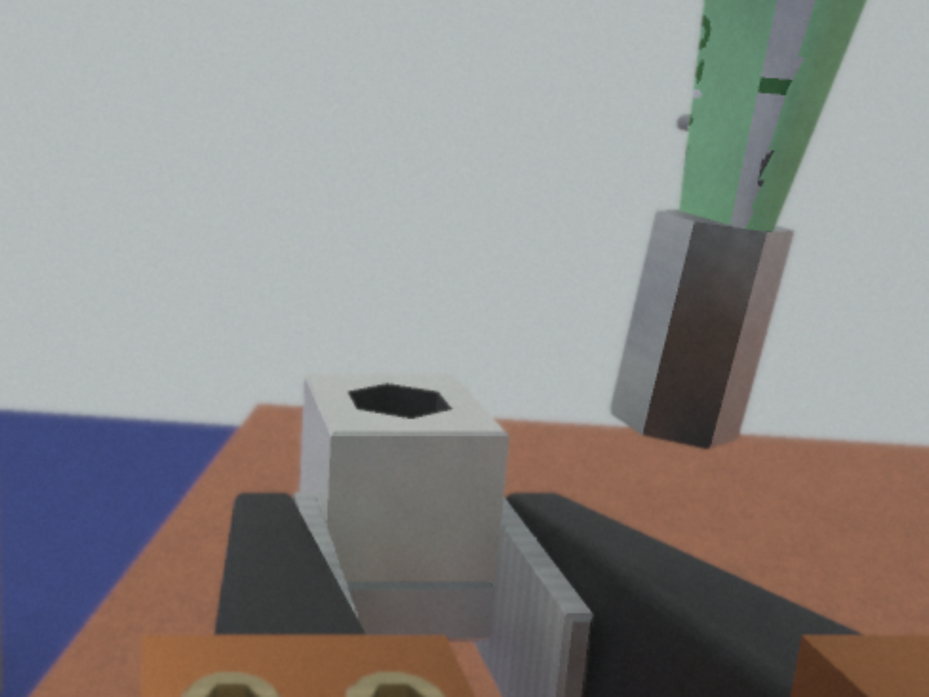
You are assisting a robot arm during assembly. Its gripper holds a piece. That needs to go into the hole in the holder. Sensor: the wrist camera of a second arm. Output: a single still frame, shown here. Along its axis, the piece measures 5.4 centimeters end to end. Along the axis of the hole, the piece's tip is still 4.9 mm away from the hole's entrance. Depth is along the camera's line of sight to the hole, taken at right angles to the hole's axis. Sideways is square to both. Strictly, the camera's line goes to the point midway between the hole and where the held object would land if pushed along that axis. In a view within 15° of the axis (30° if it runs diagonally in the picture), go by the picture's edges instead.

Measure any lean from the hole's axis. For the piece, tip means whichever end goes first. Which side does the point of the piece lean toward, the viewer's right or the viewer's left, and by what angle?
The viewer's left, 6°

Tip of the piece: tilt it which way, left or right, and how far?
6° to the right

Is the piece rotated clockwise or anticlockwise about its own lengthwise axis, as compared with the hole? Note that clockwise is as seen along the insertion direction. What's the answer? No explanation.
anticlockwise

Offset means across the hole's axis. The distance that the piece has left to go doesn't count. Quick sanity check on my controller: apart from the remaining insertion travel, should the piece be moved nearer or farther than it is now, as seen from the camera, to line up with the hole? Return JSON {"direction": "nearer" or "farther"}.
{"direction": "farther"}
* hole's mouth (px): (398, 400)
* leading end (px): (671, 427)
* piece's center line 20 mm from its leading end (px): (728, 201)
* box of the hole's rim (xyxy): [349, 384, 449, 417]
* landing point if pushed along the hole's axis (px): (664, 479)
